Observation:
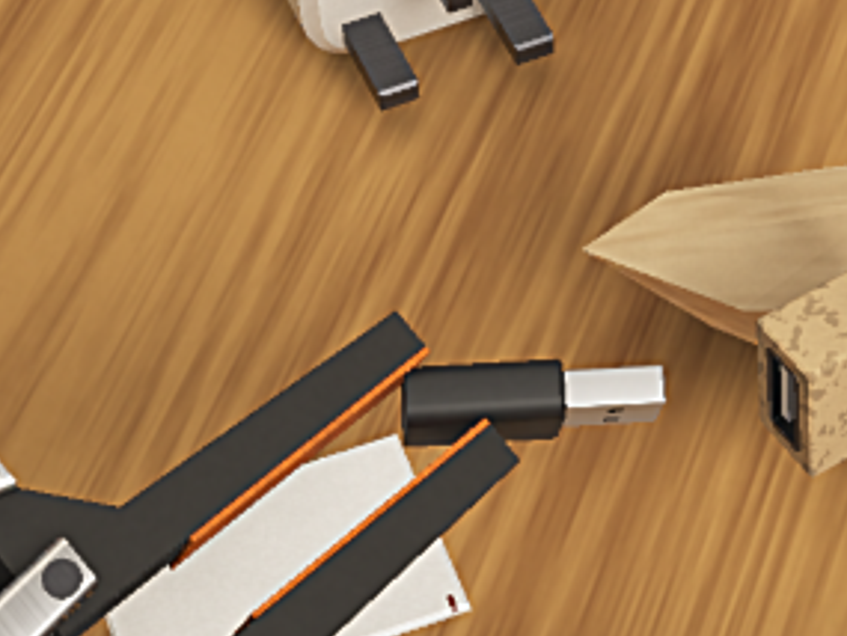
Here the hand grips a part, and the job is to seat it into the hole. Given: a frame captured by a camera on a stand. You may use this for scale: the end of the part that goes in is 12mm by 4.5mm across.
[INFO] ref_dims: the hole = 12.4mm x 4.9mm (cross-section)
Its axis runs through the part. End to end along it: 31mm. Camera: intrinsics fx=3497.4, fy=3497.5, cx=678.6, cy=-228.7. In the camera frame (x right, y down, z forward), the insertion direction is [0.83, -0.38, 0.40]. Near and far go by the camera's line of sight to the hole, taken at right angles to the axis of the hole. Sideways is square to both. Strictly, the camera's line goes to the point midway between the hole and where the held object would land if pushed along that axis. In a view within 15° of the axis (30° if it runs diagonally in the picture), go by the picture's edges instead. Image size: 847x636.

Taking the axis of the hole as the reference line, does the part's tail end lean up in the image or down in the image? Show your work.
Leading end at (659, 393)
30 mm back along its center line: (409, 407)
If it were straight, that would be at (444, 508)
The difference has a component of 107.0 px up in the image
At about 8.55 px/mm, that's 107.0 / 8.55 = 12.5 mm
Its tail end leans asin(12.5 / 30) = 25° that way, so its leading end points down in the image
Answer: Up
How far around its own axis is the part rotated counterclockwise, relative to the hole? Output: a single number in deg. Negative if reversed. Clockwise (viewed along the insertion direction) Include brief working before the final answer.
Across its leading end, its midline runs from (657, 375) to (660, 412)
Matched to the hole, that would run from (656, 379) to (661, 407)
So it's rolled about 31° clockwise
Answer: -31
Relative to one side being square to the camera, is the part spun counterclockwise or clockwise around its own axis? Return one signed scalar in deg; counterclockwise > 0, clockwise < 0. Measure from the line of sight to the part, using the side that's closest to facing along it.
11
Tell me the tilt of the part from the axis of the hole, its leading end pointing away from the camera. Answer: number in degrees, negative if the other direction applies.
-12
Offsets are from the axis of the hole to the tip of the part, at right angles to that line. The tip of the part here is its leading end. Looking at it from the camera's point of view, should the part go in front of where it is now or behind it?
front
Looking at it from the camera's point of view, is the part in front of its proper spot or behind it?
behind
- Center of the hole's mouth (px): (783, 399)
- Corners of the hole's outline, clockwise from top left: (770, 352), (794, 378), (796, 446), (772, 420)
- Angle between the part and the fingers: 39°
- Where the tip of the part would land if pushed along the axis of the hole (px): (739, 350)
